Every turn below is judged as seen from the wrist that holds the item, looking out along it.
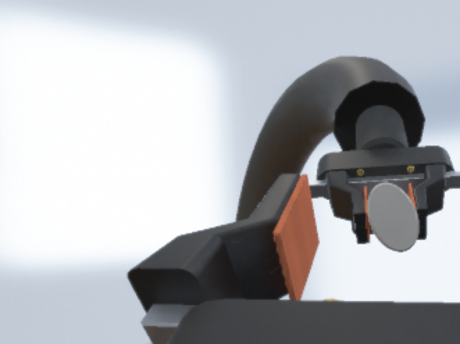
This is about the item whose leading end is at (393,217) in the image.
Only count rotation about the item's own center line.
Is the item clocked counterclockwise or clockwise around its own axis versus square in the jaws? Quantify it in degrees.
18° clockwise
